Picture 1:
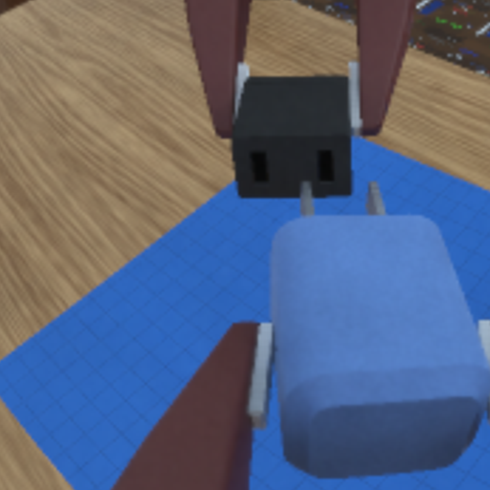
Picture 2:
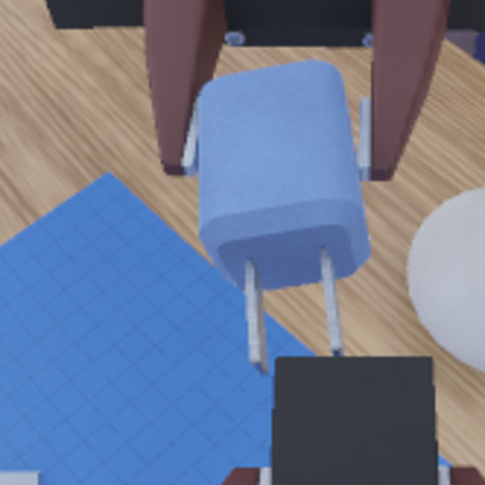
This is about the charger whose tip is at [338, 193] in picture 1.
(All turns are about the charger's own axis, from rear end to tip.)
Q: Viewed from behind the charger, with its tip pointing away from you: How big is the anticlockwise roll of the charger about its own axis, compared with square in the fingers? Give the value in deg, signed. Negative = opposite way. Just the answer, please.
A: -7
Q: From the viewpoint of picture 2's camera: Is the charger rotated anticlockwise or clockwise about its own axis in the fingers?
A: Anticlockwise
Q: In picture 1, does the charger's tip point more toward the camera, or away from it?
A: Away
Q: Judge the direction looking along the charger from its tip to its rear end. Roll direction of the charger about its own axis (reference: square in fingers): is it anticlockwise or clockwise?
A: Anticlockwise
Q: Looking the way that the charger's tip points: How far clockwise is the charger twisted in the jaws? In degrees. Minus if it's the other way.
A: 7
